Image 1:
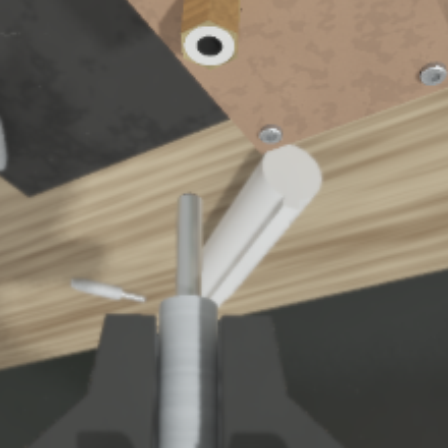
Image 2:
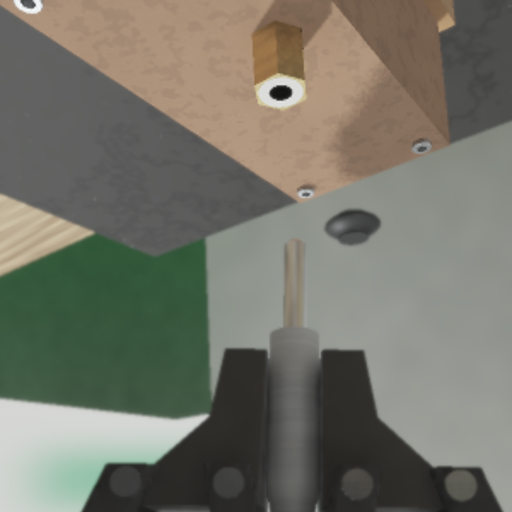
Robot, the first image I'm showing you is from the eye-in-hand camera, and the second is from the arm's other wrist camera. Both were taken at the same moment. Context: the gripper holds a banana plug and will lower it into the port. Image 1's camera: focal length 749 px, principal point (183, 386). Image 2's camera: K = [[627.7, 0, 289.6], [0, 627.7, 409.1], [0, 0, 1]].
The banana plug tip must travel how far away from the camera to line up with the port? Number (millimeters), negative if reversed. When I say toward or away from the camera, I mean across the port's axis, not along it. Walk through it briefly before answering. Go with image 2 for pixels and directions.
Image 2: tip at (295, 243), port at (280, 92)
Image 1: tip at (189, 197), port at (209, 46)
Let g be the gap along the axis, d the offset away from image 2's camera, and s the offset to the right in image 2
s ≈ 1.1 mm
In image 2 it looks 24.4 mm out along the axis: 0.81 g + 0.59 d = 24.4
In image 1 it looks 21.5 mm out along the axis: 0.71 g - 0.71 d + 0.04 s = 21.5
Solving: g = 30.2 mm, d = -0.1 mm
Final answer: +0.1
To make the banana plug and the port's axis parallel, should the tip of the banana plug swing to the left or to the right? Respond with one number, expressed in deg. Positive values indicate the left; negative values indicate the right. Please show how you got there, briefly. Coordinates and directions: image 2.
Tip at (295, 243)
30 mm back along its center line: (293, 402)
If it were straight, that would be at (305, 406)
The difference has a component of 11.1 px to the left
At about 5.85 px/mm, that's 11.1 / 5.85 = 1.9 mm
Its back end leans asin(1.9 / 30) = 4° that way, so its tip points to the right
Final answer: +4
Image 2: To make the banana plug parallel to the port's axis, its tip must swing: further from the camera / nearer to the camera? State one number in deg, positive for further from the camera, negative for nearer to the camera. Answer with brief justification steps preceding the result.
If it were straight, the banana plug would be seen about 66° from end-on
It's seen about 60° from end-on
Its back end leans 66 - 60 = 6° nearer to the camera, so its tip points further from the camera
Final answer: -6
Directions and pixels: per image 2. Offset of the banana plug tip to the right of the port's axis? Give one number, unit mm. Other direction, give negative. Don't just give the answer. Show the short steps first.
Tip at (295, 243), port at (280, 92)
Gap along the axis ≈ 30.2 mm
Pushed straight in, it lands at (286, 91)
Its miss has a component of 5.7 px to the right
Scale that way ≈ 5.3 px/mm
Offset = 5.7 / 5.3 = 1.1 mm
Final answer: +1.1
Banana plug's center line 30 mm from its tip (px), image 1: (187, 383)
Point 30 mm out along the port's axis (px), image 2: (289, 242)
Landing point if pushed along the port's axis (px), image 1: (203, 46)
